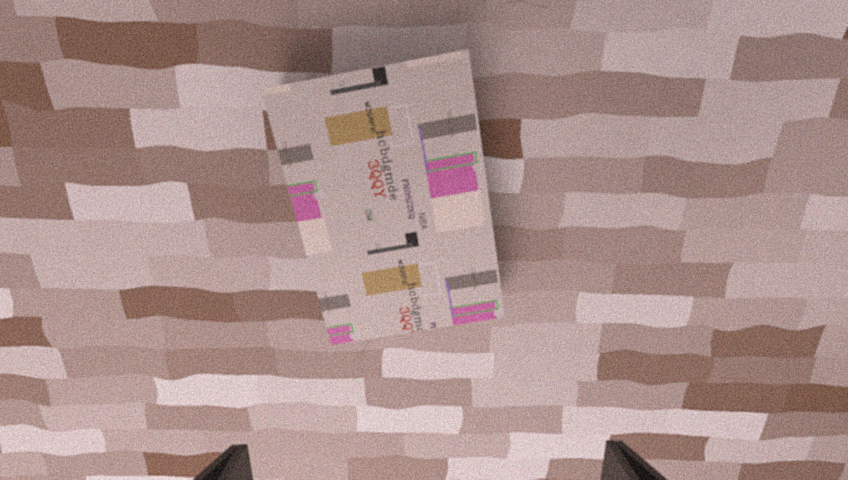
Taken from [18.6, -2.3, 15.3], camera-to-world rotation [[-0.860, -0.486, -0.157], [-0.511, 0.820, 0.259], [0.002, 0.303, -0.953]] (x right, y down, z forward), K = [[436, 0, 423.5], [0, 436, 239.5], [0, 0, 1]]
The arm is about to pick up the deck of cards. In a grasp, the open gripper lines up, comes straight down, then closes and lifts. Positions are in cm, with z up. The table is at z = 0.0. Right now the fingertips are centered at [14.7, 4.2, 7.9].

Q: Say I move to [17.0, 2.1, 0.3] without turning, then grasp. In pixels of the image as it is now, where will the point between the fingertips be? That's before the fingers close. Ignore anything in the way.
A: [399, 235]

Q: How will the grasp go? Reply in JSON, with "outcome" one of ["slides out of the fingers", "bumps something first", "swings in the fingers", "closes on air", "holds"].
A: {"outcome": "holds"}

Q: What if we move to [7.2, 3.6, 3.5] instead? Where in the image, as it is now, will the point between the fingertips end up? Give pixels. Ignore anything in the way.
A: [625, 443]

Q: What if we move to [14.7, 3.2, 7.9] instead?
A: [451, 438]
